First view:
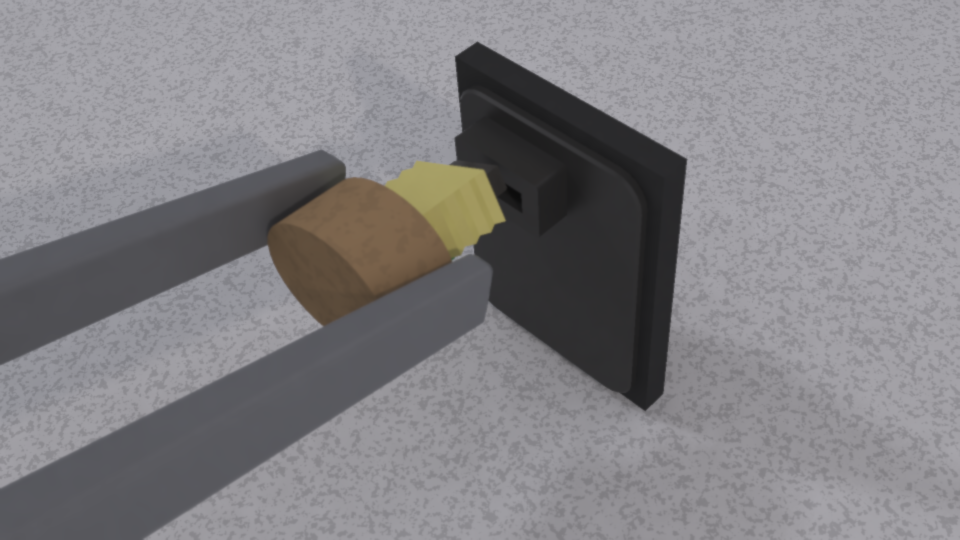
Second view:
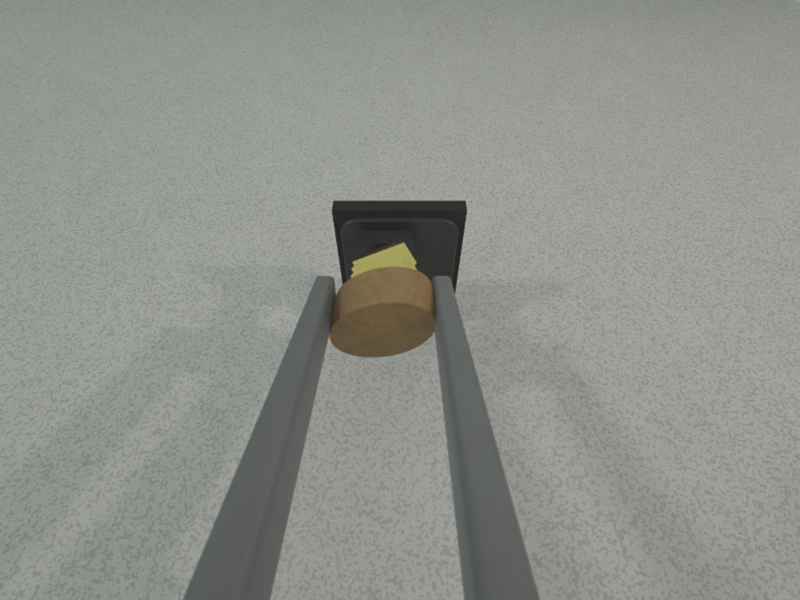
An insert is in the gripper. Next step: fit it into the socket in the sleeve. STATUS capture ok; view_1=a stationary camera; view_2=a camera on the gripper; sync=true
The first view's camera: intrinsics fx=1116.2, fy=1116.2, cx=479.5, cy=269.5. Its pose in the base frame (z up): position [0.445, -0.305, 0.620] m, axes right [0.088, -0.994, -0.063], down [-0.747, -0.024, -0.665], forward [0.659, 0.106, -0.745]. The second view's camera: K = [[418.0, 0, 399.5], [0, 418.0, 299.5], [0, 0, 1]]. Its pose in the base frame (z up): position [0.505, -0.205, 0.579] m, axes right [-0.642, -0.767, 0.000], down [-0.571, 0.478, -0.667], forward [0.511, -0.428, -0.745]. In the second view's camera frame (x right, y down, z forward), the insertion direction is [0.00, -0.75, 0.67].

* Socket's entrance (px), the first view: (496, 187)
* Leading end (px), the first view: (481, 173)
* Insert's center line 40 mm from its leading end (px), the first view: (327, 287)
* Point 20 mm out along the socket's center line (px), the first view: (425, 241)
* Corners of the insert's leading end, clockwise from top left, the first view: (457, 160), (497, 165), (506, 187), (466, 181)
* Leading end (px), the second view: (384, 251)
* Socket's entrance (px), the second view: (386, 257)
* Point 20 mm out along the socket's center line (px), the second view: (385, 292)
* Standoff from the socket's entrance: 3.4 mm
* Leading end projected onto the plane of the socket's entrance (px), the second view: (385, 246)
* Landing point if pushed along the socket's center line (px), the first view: (493, 164)
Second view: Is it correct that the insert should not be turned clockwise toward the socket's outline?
No
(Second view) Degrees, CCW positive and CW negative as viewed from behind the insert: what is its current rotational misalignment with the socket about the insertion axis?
26°
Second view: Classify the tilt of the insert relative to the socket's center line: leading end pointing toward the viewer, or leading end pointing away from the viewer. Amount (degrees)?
0°
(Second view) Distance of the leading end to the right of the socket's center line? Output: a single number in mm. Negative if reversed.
-0.7
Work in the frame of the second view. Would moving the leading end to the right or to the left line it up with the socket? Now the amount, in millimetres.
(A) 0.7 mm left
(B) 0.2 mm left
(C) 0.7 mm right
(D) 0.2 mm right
C
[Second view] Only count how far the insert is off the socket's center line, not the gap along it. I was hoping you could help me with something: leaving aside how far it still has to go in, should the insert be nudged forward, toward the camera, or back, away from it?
back
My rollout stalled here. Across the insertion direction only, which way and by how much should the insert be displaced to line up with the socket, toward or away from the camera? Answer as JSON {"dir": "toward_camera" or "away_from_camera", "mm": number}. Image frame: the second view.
{"dir": "away_from_camera", "mm": 5.9}
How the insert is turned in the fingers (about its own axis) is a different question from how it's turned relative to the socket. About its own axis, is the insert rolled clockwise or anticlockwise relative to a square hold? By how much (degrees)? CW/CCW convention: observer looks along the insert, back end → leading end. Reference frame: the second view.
Anticlockwise, 26°
